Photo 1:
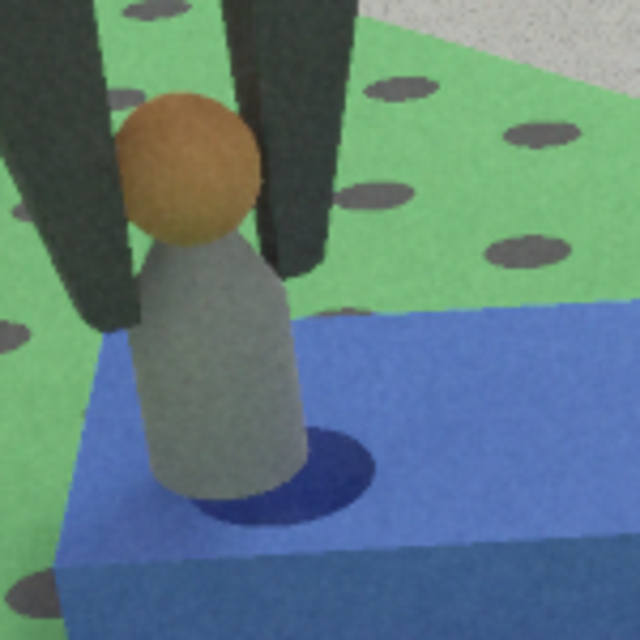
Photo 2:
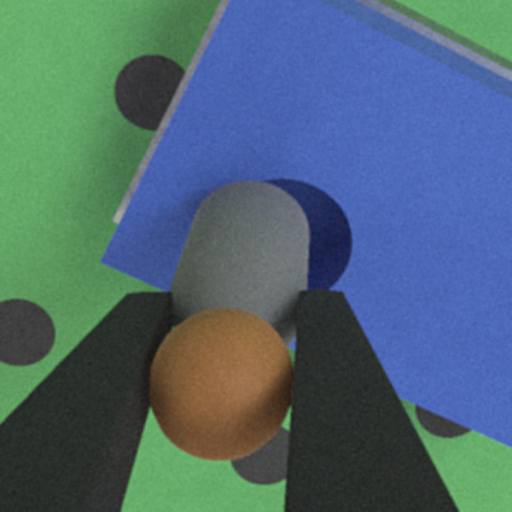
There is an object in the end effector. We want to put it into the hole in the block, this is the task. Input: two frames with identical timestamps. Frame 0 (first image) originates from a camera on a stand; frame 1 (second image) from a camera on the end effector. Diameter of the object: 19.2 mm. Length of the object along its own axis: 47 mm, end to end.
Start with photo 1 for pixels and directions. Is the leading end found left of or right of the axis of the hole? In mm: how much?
Left, 6 mm
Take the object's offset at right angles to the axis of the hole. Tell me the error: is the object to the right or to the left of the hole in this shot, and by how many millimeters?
To the left, 6 millimeters
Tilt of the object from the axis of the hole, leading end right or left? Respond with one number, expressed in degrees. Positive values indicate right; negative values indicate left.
0.0
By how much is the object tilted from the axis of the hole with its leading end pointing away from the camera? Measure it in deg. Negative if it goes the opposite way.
0.0
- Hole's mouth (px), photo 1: x=280, y=475
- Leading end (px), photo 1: x=230, y=460
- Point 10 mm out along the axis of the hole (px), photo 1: x=270, y=404
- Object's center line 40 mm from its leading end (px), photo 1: x=183, y=158
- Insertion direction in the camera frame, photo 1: [0.04, 0.79, 0.62]
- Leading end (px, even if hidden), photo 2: x=250, y=233
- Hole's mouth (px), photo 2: x=282, y=243
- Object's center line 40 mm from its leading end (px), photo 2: x=220, y=389
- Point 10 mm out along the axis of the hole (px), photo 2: x=279, y=273
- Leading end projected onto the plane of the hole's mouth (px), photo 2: x=252, y=226
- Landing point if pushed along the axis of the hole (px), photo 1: x=232, y=477
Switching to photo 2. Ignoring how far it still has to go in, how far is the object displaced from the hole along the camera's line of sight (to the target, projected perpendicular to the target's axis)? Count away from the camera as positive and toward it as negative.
-2 mm
